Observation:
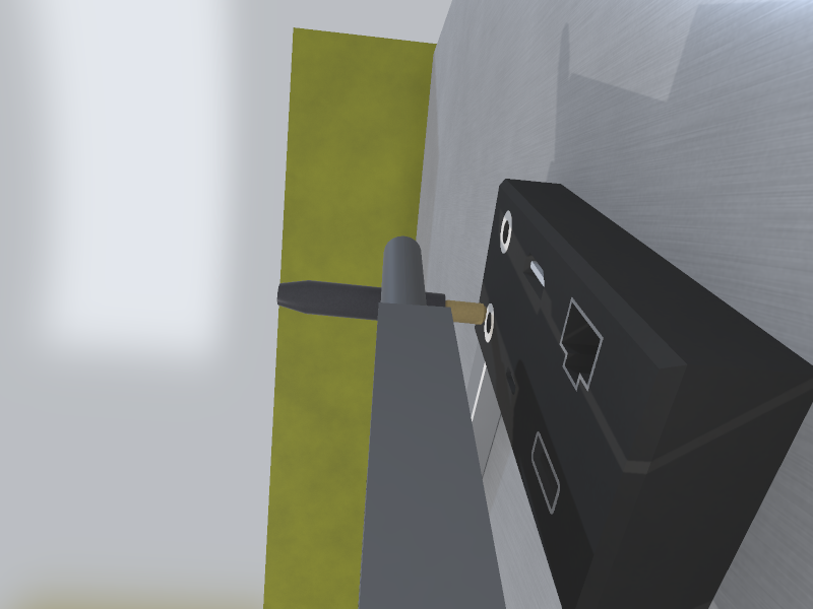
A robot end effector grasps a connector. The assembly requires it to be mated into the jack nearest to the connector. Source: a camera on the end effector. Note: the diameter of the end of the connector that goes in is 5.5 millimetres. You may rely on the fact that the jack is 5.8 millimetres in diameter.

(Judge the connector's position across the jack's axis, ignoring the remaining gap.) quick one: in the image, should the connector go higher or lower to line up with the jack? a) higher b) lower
b
